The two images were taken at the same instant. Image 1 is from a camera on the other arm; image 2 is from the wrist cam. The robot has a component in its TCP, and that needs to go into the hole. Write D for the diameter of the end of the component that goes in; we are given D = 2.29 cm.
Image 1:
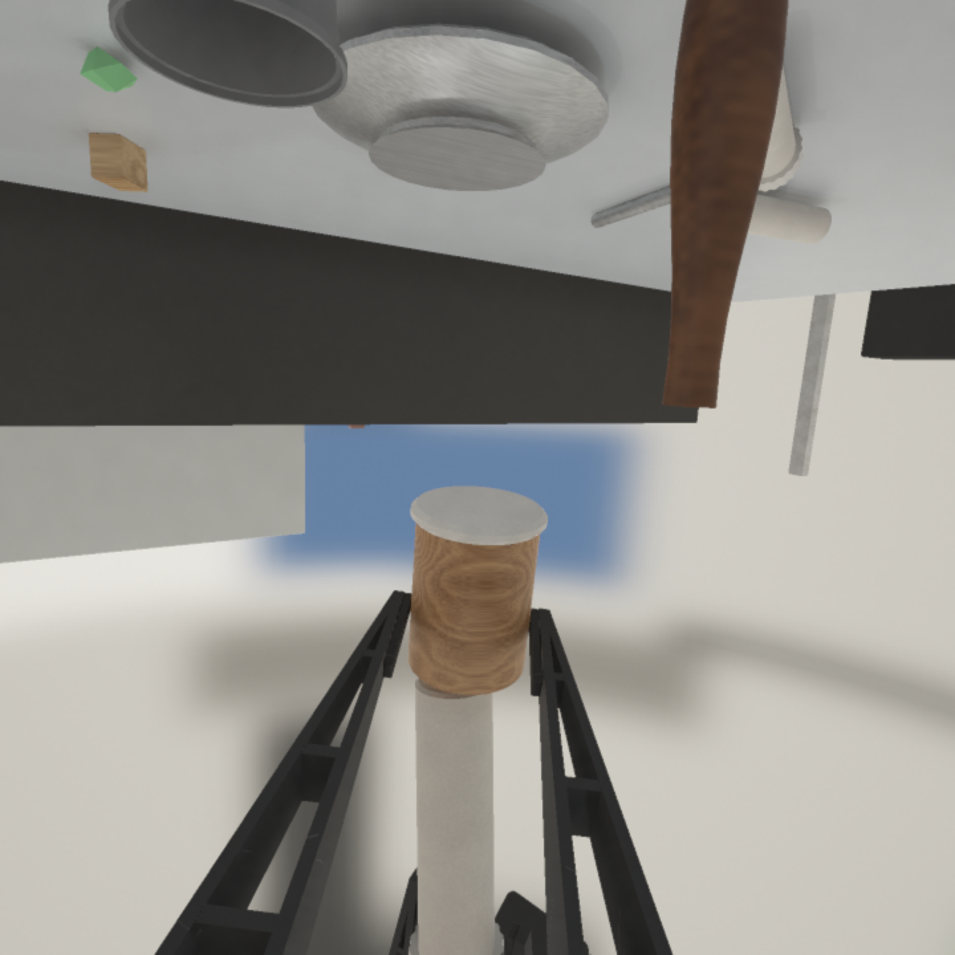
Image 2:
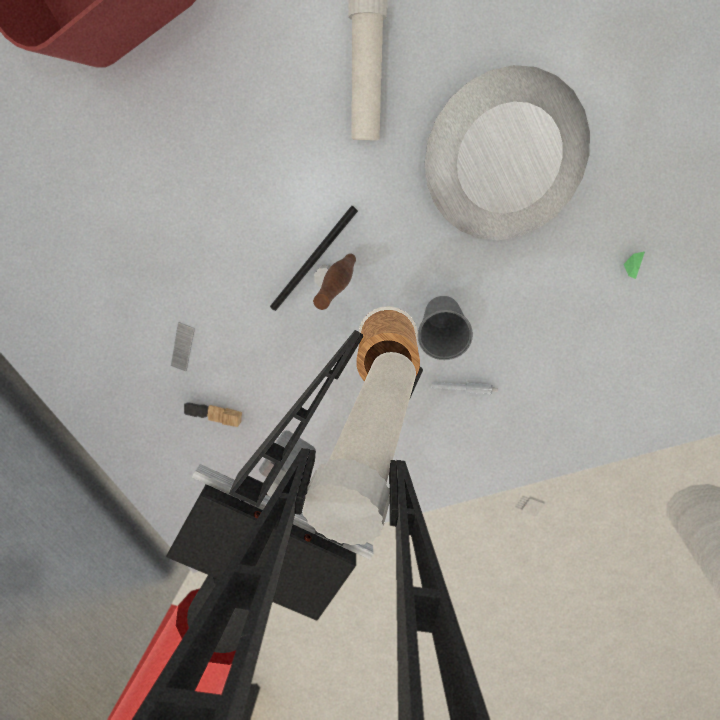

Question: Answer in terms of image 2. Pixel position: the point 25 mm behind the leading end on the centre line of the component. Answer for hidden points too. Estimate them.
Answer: (383, 398)

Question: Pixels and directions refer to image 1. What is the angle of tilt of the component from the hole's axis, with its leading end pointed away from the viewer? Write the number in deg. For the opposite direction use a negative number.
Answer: 13.0

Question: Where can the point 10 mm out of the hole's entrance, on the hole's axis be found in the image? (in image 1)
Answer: (463, 687)

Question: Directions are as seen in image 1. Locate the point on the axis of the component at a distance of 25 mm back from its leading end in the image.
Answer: (454, 761)

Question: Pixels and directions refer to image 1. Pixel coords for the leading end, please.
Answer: (453, 678)

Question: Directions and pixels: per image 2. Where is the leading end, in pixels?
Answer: (393, 370)

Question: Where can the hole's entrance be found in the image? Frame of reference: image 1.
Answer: (466, 657)

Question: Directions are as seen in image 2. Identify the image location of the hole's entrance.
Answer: (388, 362)

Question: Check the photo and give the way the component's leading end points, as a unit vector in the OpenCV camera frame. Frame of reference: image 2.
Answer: [0.25, -0.49, 0.83]

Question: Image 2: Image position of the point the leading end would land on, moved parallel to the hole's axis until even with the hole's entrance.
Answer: (393, 364)

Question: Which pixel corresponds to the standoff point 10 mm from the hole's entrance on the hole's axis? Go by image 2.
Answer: (388, 370)

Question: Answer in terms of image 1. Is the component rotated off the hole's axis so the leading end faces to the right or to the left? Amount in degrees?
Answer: Left, 5.4°

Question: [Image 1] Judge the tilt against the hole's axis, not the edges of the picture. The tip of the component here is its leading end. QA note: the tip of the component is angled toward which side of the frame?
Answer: Left

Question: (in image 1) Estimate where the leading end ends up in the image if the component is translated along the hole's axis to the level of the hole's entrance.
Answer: (455, 655)

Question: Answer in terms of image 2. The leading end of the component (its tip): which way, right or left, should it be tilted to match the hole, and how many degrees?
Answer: Left, 11.8°

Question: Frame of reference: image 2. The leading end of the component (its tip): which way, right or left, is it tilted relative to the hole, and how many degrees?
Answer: Right, 11.8°
